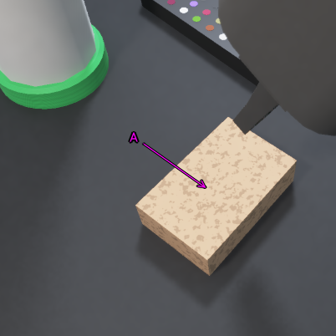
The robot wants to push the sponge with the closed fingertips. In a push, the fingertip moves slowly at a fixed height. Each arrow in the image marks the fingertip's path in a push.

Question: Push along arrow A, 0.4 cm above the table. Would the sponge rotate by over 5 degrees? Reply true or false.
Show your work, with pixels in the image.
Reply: The push goes from (143, 143) to (204, 187).
In the image, it goes mostly right.
The center of mass is at (219, 192). Projected to the push's height, it's at (219, 198).
The push's line passes through the center of mass.
Pushing right, through the center of mass, slides it with almost no turn.
Answer: false
